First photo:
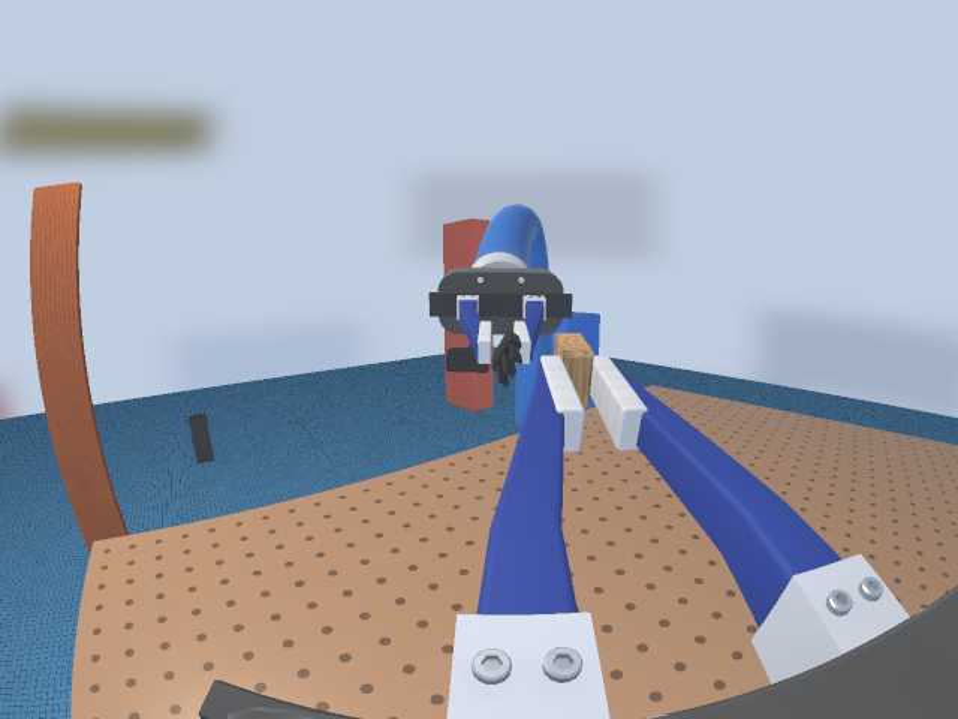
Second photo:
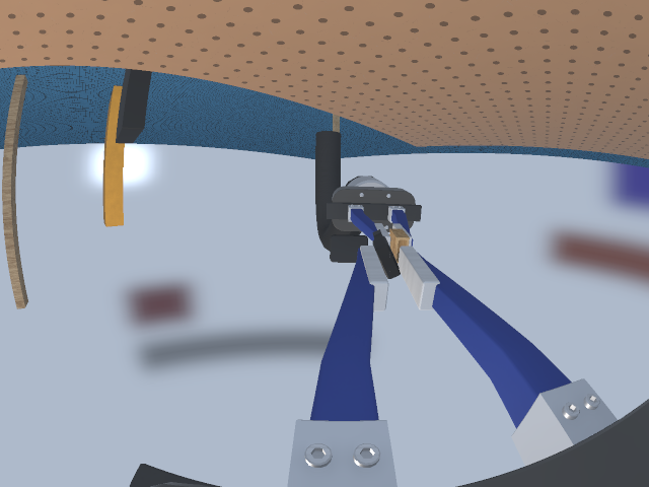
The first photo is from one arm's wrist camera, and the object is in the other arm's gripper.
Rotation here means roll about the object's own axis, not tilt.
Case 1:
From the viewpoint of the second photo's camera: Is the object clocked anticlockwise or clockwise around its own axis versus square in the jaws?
anticlockwise
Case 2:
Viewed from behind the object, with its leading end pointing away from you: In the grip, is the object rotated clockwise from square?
no
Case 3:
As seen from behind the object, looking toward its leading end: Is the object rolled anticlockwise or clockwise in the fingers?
anticlockwise
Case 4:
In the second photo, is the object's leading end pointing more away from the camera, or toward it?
away
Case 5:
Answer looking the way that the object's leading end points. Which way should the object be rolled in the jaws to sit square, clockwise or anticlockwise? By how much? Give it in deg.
28 deg clockwise
